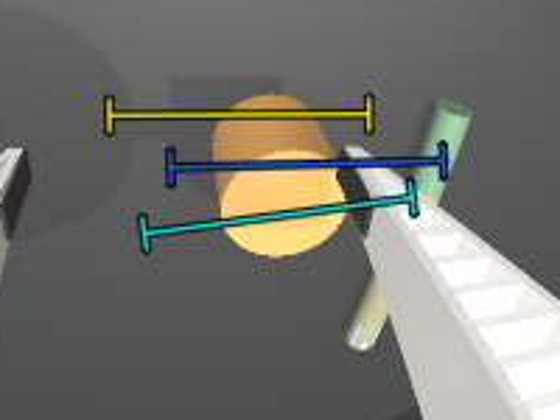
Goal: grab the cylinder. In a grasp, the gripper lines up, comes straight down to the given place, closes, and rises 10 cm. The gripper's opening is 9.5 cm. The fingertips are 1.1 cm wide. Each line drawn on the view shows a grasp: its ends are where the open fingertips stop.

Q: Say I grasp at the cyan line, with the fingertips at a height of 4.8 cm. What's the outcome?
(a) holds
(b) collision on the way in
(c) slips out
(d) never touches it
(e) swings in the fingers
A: d
